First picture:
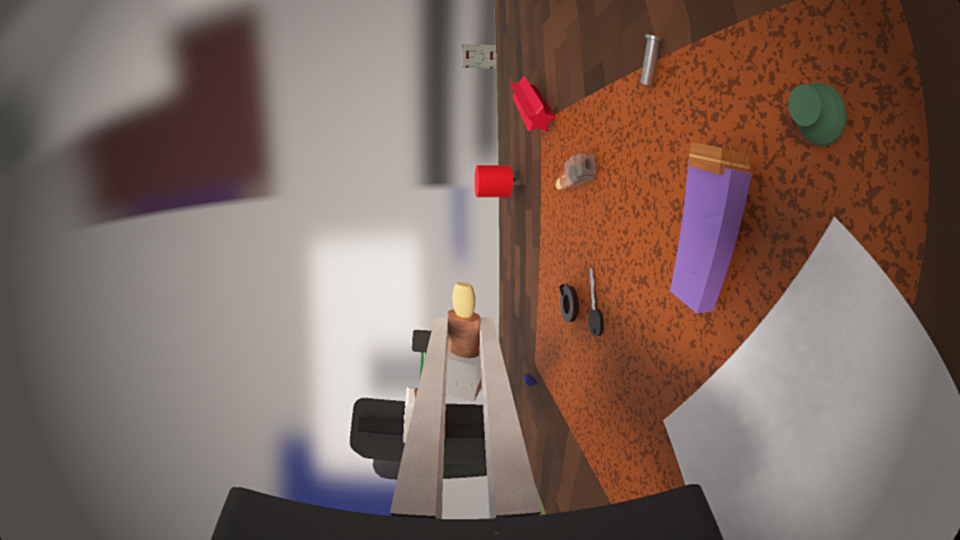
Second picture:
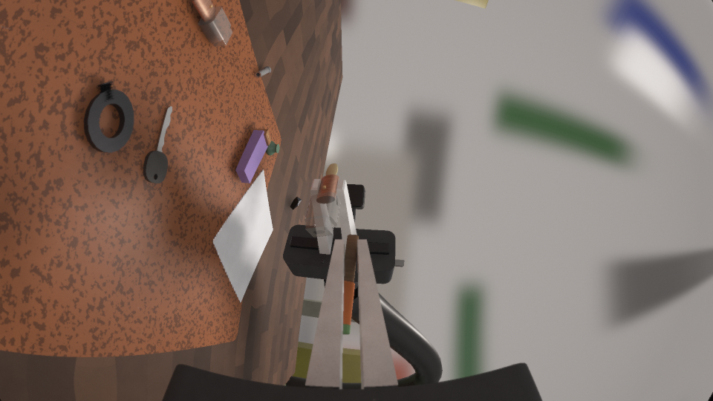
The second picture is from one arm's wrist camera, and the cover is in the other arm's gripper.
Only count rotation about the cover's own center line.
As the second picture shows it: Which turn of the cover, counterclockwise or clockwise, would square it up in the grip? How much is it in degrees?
20° clockwise
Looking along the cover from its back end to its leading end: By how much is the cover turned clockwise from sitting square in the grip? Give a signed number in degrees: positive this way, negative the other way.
20
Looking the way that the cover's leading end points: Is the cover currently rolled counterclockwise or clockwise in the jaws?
Clockwise
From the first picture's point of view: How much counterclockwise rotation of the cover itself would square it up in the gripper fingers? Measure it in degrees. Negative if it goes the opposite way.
20
